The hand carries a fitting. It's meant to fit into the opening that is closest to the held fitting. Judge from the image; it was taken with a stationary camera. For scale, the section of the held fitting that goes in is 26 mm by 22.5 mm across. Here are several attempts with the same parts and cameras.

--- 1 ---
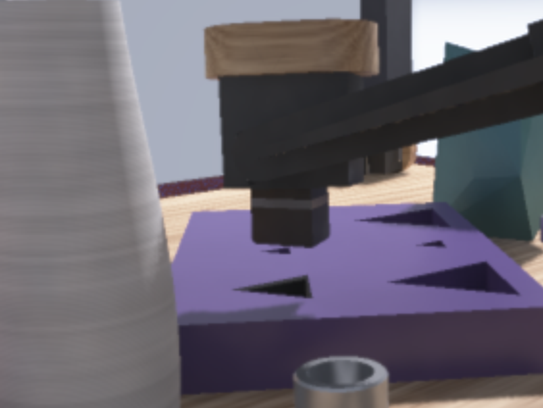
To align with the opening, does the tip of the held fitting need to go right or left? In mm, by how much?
5.2 mm left
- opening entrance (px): [283, 287]
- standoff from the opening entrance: 18.0 mm

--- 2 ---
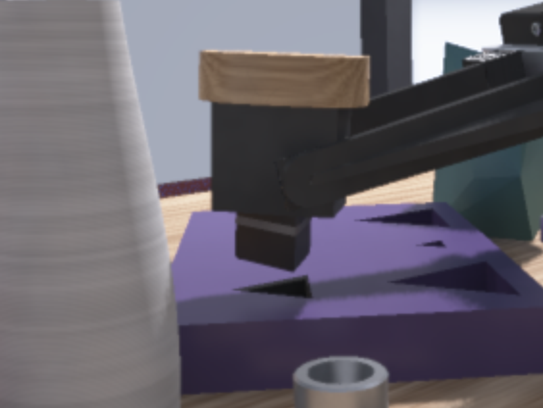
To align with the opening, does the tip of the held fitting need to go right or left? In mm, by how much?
0.9 mm right
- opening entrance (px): [283, 287]
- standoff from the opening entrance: 9.7 mm

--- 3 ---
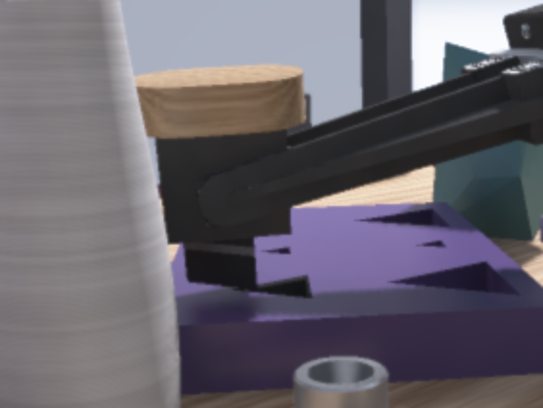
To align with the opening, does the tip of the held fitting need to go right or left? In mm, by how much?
16.3 mm right
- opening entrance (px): [283, 287]
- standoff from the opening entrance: 4.0 mm

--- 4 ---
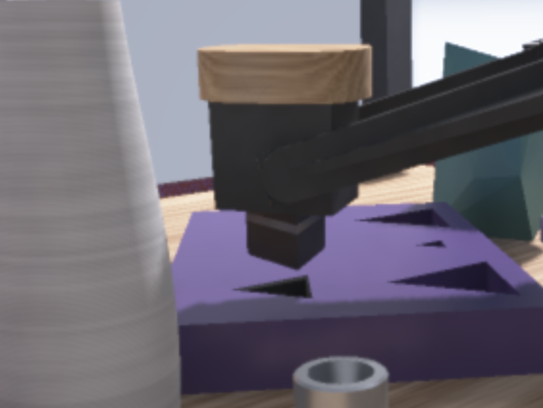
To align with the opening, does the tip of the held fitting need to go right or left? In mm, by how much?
2.5 mm left
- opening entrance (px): [283, 287]
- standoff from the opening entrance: 11.7 mm

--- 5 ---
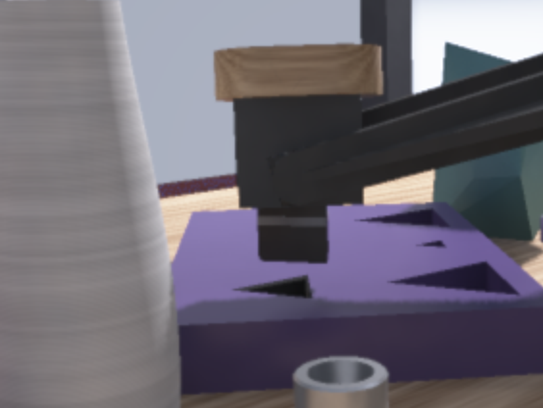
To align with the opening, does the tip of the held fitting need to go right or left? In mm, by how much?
7.4 mm left
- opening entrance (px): [283, 287]
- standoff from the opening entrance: 10.8 mm

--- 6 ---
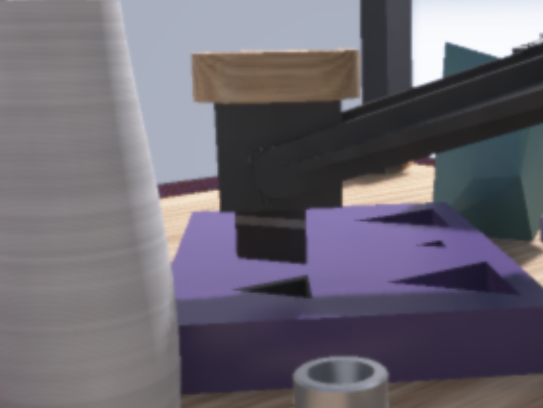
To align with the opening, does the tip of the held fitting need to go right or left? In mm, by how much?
0.0 mm
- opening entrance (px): [283, 287]
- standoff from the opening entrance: 10.4 mm

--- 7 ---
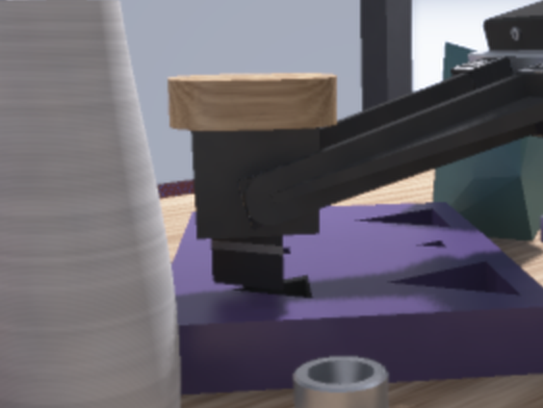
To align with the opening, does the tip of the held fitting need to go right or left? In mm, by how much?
8.1 mm right
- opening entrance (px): [283, 287]
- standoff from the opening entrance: 2.6 mm

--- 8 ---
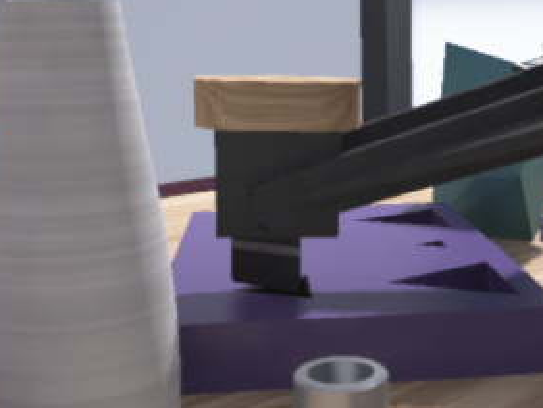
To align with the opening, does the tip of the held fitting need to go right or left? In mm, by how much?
2.1 mm right
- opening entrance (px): [283, 287]
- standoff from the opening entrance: 1.8 mm
